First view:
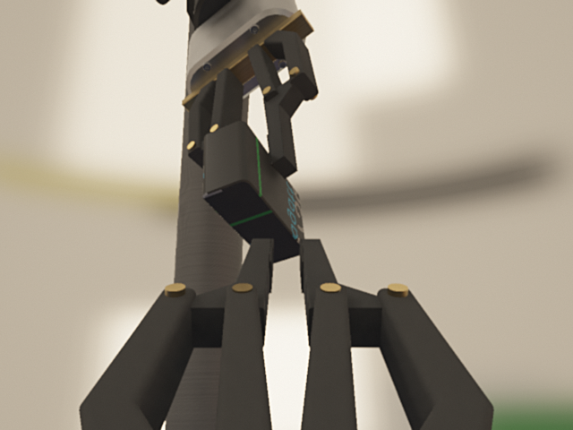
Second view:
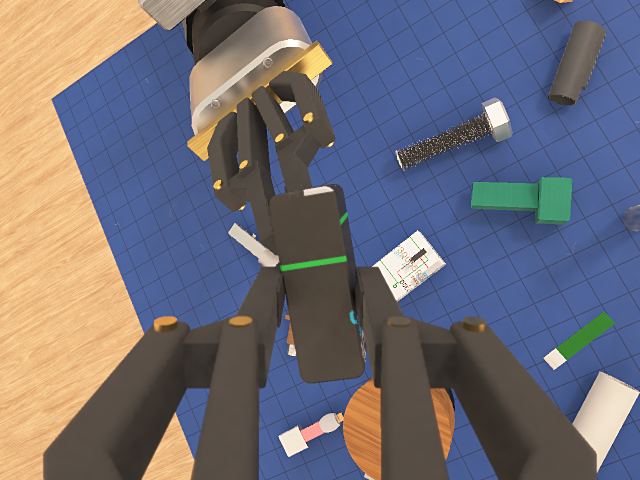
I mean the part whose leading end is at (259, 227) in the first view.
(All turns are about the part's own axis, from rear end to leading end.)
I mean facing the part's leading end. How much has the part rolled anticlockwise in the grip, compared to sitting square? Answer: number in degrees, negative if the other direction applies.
-10

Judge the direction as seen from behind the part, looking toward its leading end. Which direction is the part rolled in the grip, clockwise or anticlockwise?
anticlockwise

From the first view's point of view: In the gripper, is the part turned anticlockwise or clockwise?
clockwise

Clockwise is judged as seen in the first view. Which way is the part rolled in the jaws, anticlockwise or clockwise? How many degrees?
clockwise, 10°

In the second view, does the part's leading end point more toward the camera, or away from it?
away
